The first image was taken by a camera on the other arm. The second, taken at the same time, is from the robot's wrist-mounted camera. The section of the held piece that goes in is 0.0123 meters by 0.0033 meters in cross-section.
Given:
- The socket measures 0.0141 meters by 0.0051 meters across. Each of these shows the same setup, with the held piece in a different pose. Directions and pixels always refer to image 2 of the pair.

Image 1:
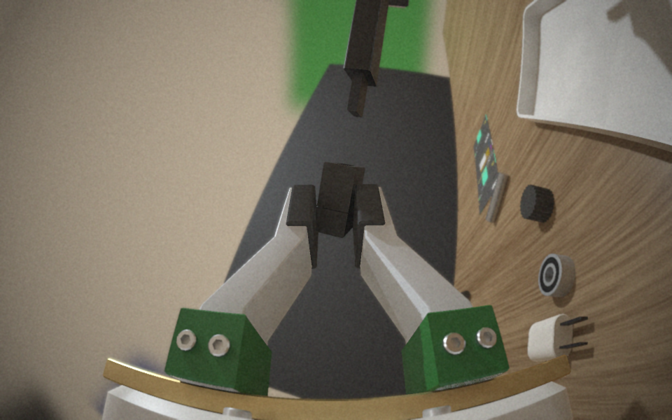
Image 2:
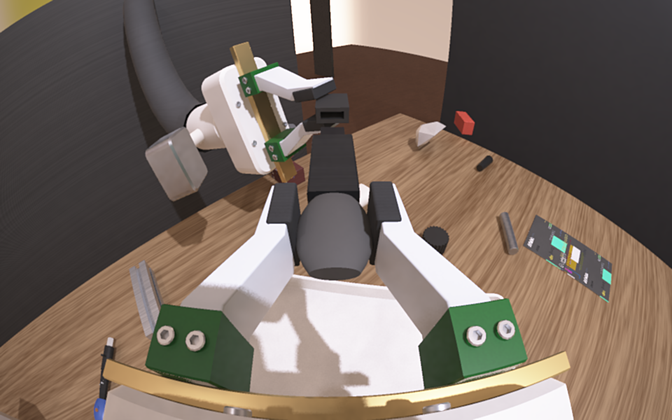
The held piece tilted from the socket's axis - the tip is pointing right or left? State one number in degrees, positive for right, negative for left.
0

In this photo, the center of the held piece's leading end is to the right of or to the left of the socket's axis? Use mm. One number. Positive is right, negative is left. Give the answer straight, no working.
0.0

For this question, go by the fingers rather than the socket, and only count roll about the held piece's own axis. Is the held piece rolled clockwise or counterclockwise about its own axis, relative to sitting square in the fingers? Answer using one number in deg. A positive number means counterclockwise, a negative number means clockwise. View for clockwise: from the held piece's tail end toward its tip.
0

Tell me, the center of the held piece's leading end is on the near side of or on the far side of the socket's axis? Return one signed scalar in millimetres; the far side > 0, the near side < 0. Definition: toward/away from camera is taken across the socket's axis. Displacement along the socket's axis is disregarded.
0.0

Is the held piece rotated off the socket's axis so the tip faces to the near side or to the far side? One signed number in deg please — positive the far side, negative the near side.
0
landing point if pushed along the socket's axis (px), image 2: x=332, y=115

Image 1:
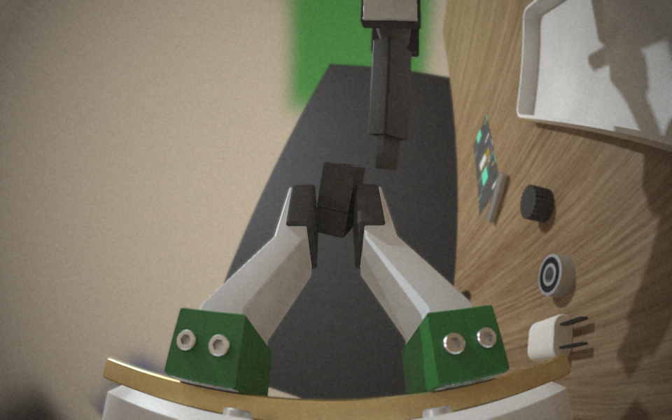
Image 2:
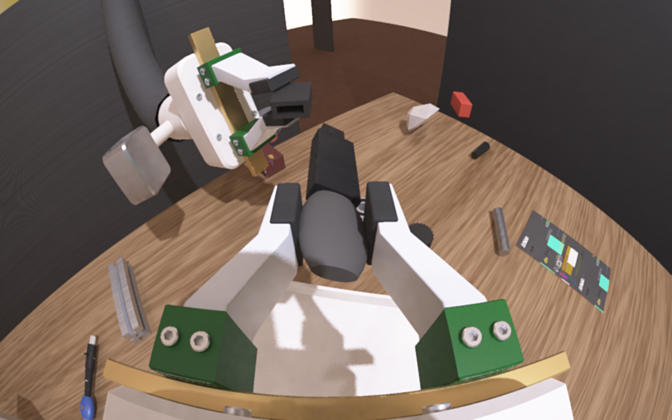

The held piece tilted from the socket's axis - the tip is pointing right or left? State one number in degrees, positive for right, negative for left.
0

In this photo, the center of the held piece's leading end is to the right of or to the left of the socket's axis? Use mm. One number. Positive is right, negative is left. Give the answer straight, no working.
+23.3

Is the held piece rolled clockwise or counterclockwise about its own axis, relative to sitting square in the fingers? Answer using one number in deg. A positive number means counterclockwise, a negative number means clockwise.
-28

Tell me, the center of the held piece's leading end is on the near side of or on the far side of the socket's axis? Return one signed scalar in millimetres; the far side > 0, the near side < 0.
+9.2

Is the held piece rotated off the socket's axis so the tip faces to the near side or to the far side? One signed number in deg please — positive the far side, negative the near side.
+6
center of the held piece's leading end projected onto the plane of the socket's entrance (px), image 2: x=332, y=129
